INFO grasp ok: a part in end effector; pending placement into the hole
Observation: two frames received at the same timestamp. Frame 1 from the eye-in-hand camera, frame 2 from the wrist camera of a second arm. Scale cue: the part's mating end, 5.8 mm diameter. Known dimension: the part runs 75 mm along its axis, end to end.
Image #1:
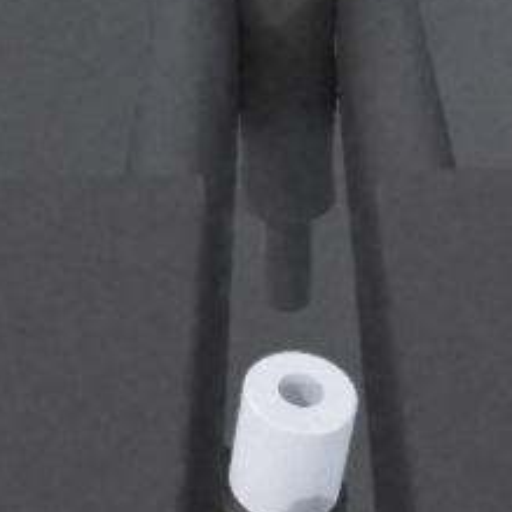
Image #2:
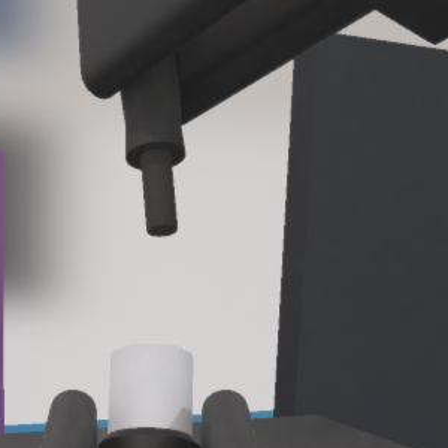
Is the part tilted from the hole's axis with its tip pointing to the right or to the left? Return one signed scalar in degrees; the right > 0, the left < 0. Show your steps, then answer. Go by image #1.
Tip at (288, 297)
30 mm back along its center line: (287, 79)
If it were straight, that would be at (326, 79)
The difference has a component of 38.6 px to the left
At about 8.93 px/mm, that's 38.6 / 8.93 = 4.3 mm
Its rear end leans asin(4.3 / 30) = 8° that way, so its tip points to the right
Final answer: 8
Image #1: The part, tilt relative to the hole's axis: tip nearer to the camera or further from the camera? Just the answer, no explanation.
further
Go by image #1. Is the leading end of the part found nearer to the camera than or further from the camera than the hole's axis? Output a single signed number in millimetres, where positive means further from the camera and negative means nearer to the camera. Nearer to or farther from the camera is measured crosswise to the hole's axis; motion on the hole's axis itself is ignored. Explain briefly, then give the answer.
Image #1: tip at (288, 297), hole at (301, 389)
Image #2: tip at (162, 231), hole at (151, 355)
Let g be the gap along the axis, d the offset away from image #1's camera, and s the offset to the right in image #1
s ≈ -3.7 mm
In image #1 it looks 10.0 mm out along the axis: 0.76 g + 0.65 d + 0.01 s = 10.0
In image #2 it looks 22.7 mm out along the axis: 0.94 g - 0.29 d - 0.18 s = 22.7
Solving: g = 20.7 mm, d = -8.8 mm
Final answer: -8.8
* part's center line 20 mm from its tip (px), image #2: (153, 130)
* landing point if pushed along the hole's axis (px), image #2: (160, 337)
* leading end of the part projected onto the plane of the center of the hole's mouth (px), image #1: (264, 431)
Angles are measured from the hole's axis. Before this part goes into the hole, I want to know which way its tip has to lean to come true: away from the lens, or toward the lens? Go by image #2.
Toward the lens
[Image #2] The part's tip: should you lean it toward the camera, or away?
toward
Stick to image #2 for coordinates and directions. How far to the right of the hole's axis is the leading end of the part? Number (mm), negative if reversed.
1.4
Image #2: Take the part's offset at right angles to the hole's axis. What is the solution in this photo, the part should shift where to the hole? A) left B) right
A
